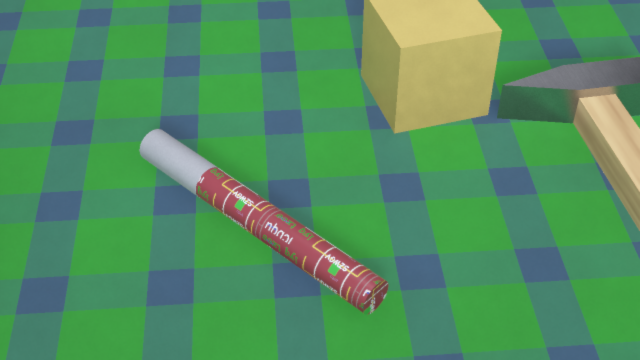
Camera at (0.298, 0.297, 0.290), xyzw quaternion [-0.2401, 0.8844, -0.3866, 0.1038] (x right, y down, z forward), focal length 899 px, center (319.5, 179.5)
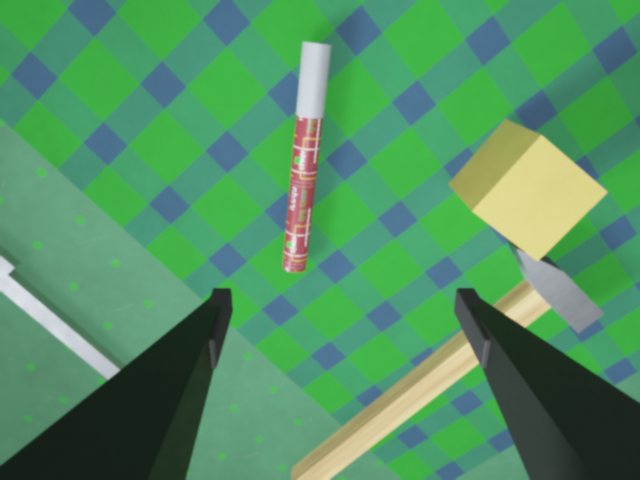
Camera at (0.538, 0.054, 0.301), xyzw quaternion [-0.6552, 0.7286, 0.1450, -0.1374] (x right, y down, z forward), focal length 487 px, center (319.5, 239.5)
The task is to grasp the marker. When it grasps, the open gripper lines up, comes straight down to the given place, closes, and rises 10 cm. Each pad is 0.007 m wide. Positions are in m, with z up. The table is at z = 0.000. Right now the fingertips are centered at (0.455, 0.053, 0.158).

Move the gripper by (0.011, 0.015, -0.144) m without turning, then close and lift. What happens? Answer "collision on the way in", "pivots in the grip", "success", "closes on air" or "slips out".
slips out

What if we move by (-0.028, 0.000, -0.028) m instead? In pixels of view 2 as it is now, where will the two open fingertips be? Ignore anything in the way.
(254, 324) and (436, 324)

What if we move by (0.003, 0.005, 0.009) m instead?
(211, 305) and (446, 305)

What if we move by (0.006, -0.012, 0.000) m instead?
(265, 281) and (490, 281)

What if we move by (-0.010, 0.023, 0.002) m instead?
(170, 333) and (389, 333)
